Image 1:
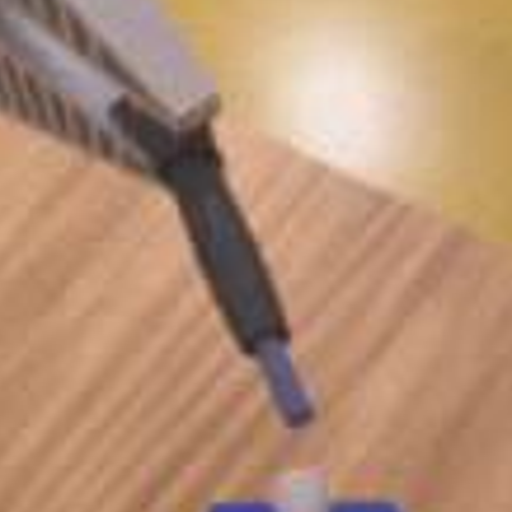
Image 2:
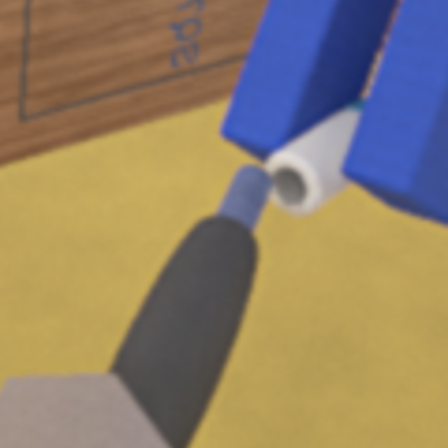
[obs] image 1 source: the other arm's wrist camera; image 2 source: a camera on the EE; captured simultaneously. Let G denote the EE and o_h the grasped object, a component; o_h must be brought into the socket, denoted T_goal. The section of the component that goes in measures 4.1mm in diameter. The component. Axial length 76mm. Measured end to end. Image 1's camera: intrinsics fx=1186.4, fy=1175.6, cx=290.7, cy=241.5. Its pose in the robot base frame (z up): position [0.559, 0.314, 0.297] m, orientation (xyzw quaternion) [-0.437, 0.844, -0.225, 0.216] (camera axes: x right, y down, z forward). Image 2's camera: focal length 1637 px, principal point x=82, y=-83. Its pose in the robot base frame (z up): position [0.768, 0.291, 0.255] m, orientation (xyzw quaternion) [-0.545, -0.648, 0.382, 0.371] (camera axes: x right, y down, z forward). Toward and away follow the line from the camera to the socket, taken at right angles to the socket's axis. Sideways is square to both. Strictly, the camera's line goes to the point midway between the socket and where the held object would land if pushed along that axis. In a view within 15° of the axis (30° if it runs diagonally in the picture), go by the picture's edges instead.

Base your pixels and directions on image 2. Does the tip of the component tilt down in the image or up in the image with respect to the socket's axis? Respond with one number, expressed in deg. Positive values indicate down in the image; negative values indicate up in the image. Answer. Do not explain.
-17
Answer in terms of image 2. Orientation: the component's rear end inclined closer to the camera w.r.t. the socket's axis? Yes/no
Yes
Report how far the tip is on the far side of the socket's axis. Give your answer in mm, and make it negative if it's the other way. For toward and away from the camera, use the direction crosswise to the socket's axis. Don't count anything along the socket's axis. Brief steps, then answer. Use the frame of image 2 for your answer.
Image 2: tip at x=253, y=181, socket at x=289, y=185
Image 1: tip at x=300, y=420, socket at x=301, y=480
Let g be the gap along the axis, d the offset away from image 2's camera, and s the offset downward in image 2
s ≈ -2.4 mm
In image 2 it looks 2.7 mm out along the axis: 0.66 g + 0.75 d + 0.01 s = 2.7
In image 1 it looks 7.7 mm out along the axis: 0.93 g - 0.24 d - 0.26 s = 7.7
Solving: g = 7.0 mm, d = -2.5 mm
Answer: -2.5
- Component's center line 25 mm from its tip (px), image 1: x=236, y=273
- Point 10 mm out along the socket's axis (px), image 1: x=301, y=409
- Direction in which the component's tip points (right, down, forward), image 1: [0.36, 0.75, -0.56]
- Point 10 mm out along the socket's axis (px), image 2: x=235, y=222
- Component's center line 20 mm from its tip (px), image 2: x=202, y=291
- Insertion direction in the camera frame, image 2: [0.64, -0.25, 0.73]
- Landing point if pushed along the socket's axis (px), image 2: x=291, y=156
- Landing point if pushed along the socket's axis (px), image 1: x=300, y=471
